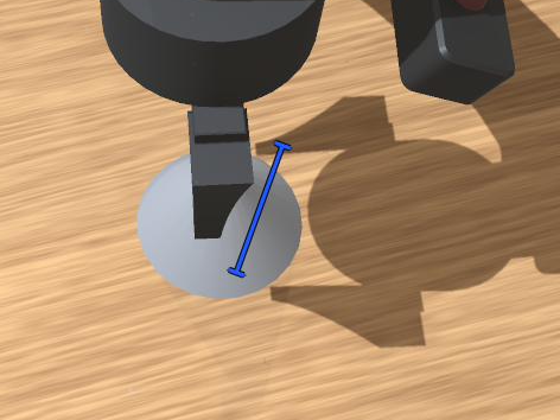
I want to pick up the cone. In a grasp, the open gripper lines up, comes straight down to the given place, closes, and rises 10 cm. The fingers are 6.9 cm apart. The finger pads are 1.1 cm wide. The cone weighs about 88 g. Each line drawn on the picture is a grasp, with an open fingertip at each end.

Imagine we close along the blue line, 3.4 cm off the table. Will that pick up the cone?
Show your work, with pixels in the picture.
Open fingertips: (236, 272) and (282, 145)
Way in: clear.
The fingers overlap it by 0.4 cm from their tips.
They only catch its edge, so the first finger pushes it aside.
Answer: No.
